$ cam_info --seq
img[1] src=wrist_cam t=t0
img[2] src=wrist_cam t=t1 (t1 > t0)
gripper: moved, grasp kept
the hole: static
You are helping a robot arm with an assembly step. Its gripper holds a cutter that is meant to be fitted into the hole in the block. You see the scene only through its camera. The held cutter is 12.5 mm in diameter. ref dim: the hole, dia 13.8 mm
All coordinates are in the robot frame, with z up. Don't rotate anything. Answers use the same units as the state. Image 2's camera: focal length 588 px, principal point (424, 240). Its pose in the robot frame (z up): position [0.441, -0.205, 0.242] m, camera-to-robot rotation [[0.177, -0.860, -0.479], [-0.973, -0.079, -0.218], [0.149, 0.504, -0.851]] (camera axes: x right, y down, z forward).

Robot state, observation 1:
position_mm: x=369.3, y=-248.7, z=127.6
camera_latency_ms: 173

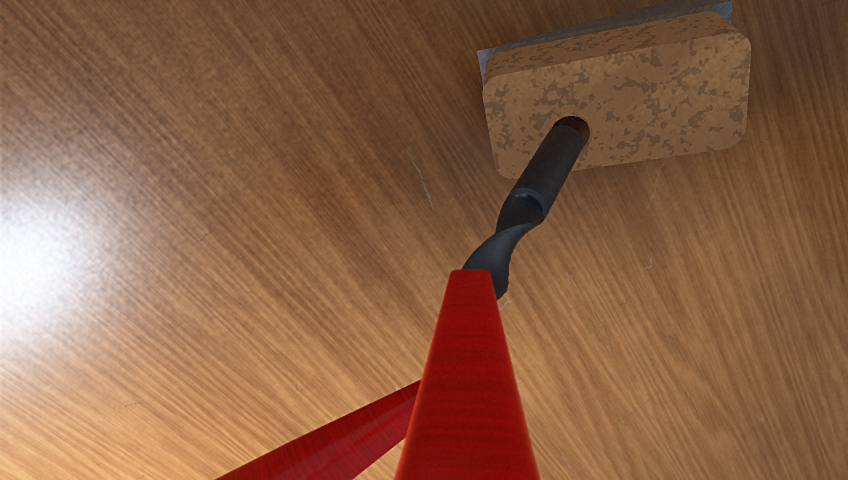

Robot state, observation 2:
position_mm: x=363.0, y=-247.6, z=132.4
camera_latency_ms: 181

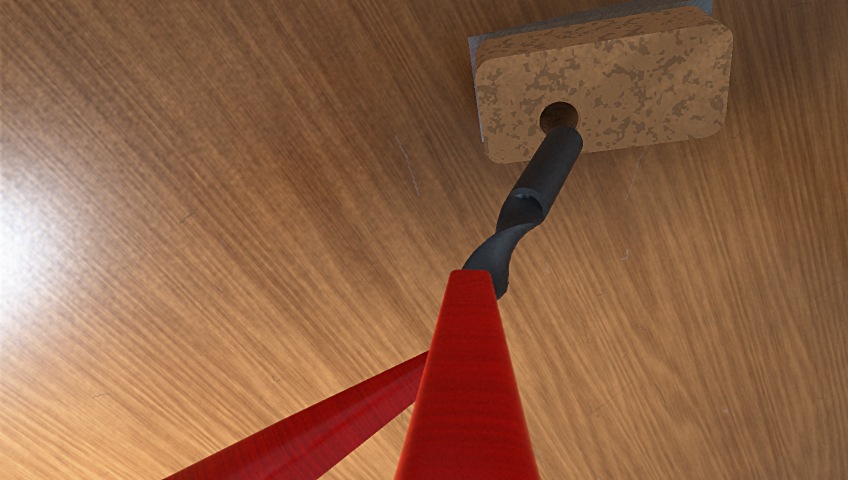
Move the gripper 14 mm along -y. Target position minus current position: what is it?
x=0.0, y=-14.0, z=0.0

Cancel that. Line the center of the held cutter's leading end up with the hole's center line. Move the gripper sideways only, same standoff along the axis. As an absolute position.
x=362.8, y=-247.8, z=132.4

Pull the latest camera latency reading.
181 ms
